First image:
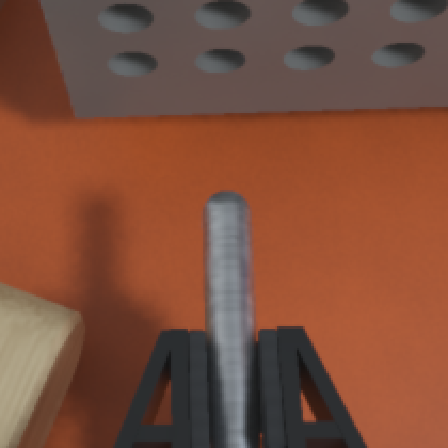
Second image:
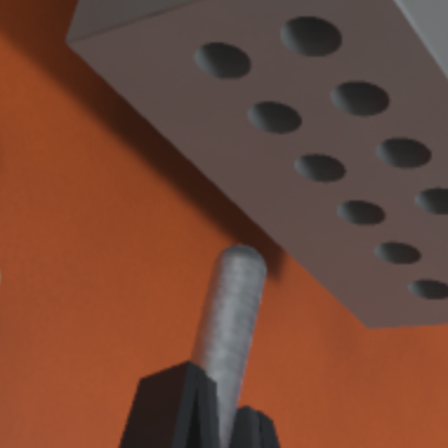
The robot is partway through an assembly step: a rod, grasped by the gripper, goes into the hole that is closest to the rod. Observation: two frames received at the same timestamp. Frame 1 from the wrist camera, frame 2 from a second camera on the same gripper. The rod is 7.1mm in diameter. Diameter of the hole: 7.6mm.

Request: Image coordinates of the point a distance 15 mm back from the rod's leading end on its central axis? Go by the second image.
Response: (220, 352)
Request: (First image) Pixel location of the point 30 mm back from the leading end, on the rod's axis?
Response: (233, 402)
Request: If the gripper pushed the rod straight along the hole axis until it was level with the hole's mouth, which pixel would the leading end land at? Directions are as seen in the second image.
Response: (274, 118)
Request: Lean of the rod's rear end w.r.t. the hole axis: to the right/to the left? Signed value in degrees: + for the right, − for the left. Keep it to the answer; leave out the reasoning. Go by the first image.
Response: 0
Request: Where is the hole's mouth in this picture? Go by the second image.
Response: (274, 118)
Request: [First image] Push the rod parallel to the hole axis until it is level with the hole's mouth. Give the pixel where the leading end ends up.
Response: (220, 61)
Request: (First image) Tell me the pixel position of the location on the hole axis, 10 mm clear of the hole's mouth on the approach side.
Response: (222, 122)
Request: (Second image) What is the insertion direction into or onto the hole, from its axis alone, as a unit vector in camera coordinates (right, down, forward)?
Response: [0.25, -0.89, 0.37]
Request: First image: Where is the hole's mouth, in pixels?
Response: (220, 61)
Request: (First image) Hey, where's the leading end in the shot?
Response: (225, 192)
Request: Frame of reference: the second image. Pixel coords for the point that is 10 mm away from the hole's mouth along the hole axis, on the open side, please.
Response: (260, 178)
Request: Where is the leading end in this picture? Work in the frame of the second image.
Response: (244, 248)
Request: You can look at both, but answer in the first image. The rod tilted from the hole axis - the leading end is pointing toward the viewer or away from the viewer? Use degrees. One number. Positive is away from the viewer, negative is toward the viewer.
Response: 0
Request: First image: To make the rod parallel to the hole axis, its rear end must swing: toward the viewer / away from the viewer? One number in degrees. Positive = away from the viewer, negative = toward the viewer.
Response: 0
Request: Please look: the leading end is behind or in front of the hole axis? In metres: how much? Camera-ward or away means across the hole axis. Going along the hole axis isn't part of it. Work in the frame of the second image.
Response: 0.000 m
